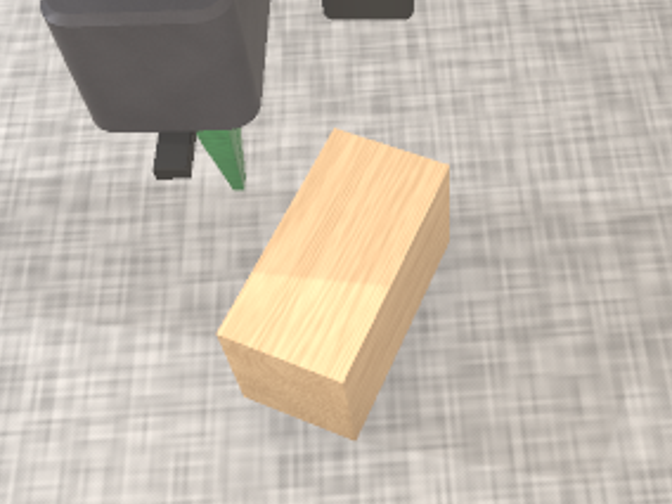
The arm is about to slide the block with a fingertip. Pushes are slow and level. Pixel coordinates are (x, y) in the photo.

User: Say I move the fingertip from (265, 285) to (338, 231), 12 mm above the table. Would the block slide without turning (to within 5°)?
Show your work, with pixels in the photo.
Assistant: In the photo, it goes mostly right.
The center of mass is at (344, 282). Projected to the push's height, it's at (348, 303).
The push's line passes above the center of mass.
Pushing right, above the center of mass, turns it clockwise.
Answer: No
